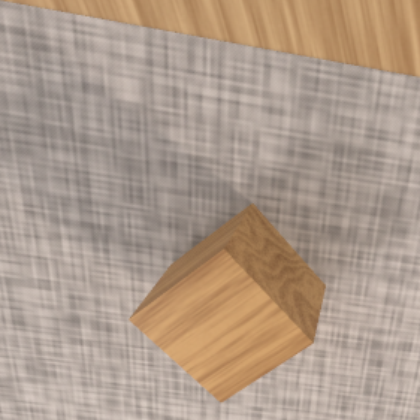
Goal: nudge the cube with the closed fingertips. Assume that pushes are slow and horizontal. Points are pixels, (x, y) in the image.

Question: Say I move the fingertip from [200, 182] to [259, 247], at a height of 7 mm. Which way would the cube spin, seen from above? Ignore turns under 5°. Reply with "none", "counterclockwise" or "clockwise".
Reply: clockwise
